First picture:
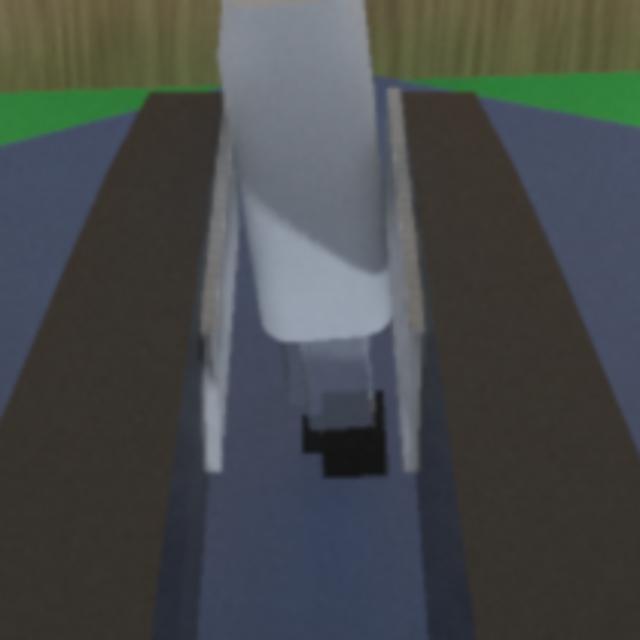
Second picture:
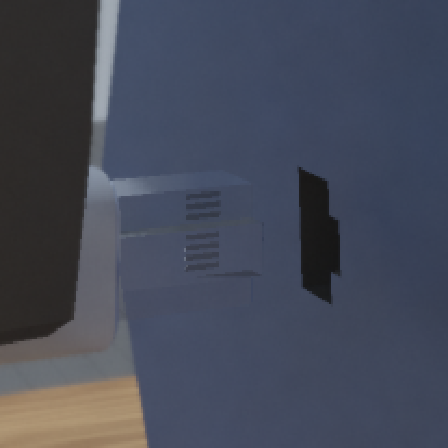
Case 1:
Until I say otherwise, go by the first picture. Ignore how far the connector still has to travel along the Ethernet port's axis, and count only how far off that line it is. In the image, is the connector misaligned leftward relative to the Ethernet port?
Yes
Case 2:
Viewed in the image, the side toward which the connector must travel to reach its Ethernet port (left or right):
Right
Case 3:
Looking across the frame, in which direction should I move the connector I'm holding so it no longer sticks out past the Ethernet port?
To the right.
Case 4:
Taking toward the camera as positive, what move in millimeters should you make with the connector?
-1 mm
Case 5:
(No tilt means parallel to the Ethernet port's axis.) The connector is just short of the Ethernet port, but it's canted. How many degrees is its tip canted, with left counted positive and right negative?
-4°
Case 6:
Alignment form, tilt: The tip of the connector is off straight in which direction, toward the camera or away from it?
The tip is off straight by 3° away from the camera.
